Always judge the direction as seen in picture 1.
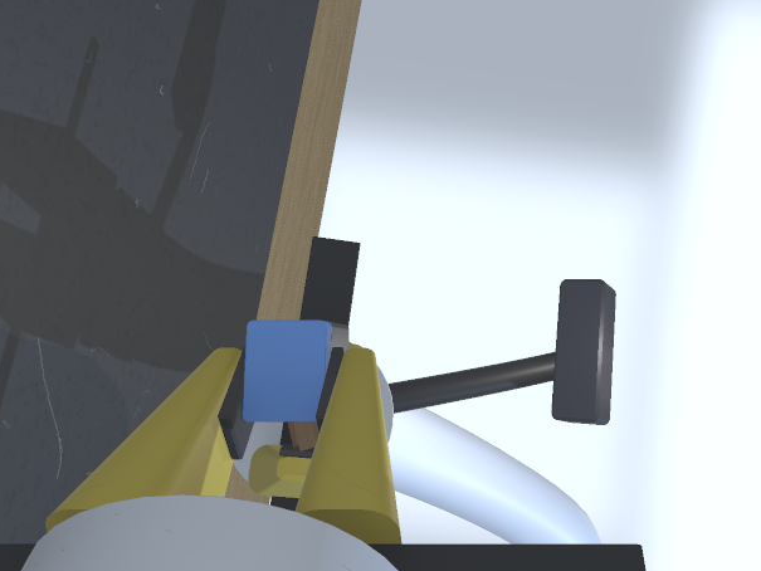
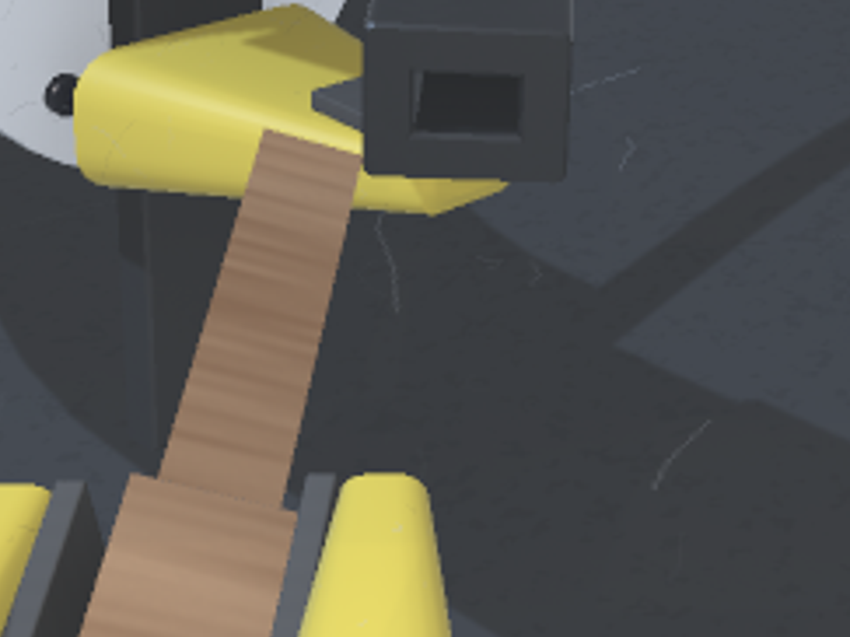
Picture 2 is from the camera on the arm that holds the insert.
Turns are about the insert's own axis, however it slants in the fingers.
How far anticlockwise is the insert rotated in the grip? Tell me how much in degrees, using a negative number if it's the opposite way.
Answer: 22
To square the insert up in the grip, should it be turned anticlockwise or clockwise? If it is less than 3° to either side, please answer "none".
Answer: Clockwise
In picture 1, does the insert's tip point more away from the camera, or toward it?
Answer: Toward
